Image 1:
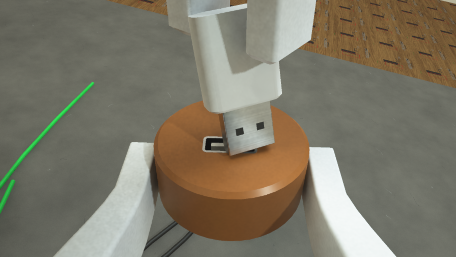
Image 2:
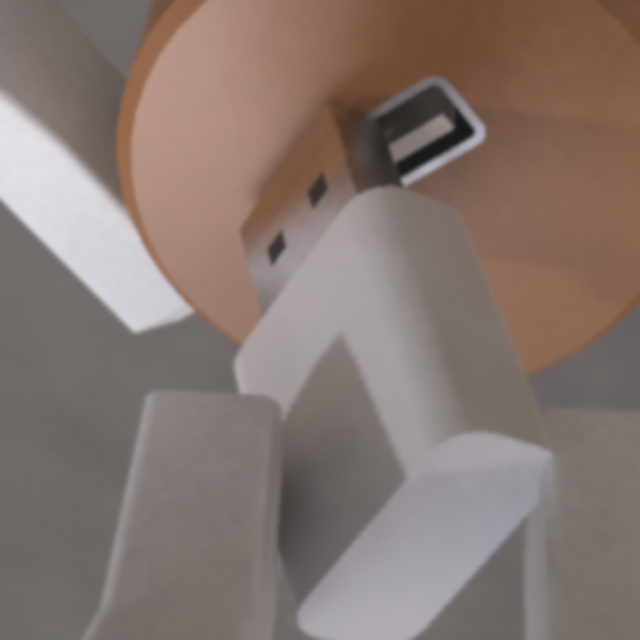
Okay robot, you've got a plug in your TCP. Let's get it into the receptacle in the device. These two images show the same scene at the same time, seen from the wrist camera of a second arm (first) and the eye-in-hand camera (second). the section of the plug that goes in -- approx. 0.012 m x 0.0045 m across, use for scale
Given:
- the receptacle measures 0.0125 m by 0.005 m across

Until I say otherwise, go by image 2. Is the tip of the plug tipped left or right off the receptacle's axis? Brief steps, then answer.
Tip at [308, 176]
30 mm back along its center line: [412, 503]
If it were straight, that would be at [262, 479]
The difference has a component of 152.6 px right
At about 17.75 px/mm, that's 152.6 / 17.75 = 8.6 mm
Its back end leans asin(8.6 / 30) = 17° that way, so its tip points left
Answer: Left
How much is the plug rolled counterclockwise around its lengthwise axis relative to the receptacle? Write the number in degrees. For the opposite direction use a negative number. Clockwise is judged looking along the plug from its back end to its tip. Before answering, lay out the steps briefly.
Across its tip, its midline runs from [264, 238] to [354, 111]
Matched to the receptacle, that would run from [241, 225] to [377, 125]
So it's rolled about 21° counterclockwise
Answer: 21
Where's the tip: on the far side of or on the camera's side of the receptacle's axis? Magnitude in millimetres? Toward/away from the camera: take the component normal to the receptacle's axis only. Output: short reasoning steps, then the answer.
Image 2: tip at [308, 176], receptacle at [383, 151]
Image 1: tip at [249, 146], receptacle at [229, 144]
Let g be the gap along the axis, d the offset away from image 2's camera, and s the offset to the right in image 2
s ≈ -4.9 mm
In image 2 it looks 2.2 mm out along the axis: 0.55 g + 0.83 d + 0.03 s = 2.2
In image 1 it looks 4.9 mm across the axis (right is positive): 0.69 d - 0.73 s = 4.9
Solving: g = 1.4 mm, d = 1.9 mm
Answer: Far side, 1.9 mm
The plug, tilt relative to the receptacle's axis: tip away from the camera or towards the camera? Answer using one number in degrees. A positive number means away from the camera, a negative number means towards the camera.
-3
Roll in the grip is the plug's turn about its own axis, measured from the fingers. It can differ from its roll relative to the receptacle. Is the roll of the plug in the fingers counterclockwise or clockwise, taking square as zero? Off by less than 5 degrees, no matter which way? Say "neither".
Clockwise
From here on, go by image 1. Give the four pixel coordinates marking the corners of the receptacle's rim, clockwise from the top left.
[206, 137], [254, 139], [254, 151], [204, 150]
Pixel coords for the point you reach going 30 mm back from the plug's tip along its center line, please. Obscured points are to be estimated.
[232, 23]
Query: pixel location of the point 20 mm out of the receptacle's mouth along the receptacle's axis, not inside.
[231, 75]
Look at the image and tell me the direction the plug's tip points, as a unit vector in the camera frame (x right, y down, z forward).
[0.15, 0.91, 0.39]
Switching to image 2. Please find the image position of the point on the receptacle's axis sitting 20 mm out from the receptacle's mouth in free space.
[365, 336]
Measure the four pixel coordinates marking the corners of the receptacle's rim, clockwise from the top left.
[289, 169], [436, 81], [479, 133], [332, 217]
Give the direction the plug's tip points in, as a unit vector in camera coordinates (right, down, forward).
[-0.22, -0.67, 0.70]
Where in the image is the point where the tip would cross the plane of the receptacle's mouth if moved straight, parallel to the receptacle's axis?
[310, 166]
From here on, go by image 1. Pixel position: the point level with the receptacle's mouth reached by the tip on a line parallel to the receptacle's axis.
[249, 150]
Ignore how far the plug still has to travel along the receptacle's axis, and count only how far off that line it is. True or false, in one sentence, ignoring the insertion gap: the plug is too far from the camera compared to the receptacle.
False, it is not too far from the camera.
